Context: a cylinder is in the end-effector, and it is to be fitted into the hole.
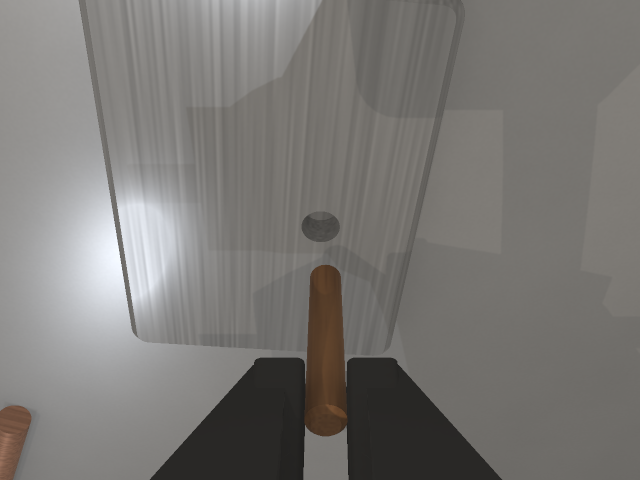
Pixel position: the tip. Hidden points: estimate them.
(325, 275)
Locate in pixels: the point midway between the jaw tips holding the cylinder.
(325, 379)
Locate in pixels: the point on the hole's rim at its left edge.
(301, 226)
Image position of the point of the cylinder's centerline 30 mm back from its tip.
(325, 377)
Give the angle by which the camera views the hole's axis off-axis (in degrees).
36.6°
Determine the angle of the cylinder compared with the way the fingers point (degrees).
9.4°
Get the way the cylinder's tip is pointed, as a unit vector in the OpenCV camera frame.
[0.00, -0.47, 0.88]
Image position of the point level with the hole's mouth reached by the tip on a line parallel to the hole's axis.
(325, 241)
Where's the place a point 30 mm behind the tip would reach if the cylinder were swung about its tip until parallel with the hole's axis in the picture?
(325, 399)
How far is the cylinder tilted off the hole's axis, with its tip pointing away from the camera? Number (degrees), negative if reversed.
9.4
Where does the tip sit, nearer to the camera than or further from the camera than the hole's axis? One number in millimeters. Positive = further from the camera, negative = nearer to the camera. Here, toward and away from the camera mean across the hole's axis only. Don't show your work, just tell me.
3.9
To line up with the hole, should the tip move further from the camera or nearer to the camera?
nearer
